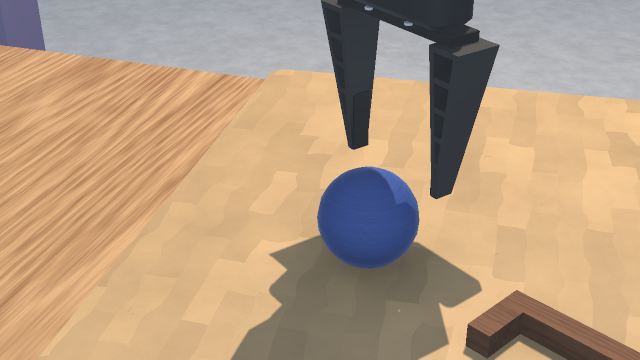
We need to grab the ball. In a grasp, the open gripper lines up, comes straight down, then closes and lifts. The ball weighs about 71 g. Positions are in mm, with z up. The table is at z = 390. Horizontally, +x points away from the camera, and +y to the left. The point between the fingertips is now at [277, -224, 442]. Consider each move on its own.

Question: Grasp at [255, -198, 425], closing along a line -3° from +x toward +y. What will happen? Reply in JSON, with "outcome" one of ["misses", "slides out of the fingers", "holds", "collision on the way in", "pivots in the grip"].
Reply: {"outcome": "holds"}

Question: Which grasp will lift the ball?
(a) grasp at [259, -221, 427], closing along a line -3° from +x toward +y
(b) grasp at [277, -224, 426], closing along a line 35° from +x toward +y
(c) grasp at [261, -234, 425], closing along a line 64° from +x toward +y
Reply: (a)

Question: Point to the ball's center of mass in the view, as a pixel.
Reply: [368, 217]
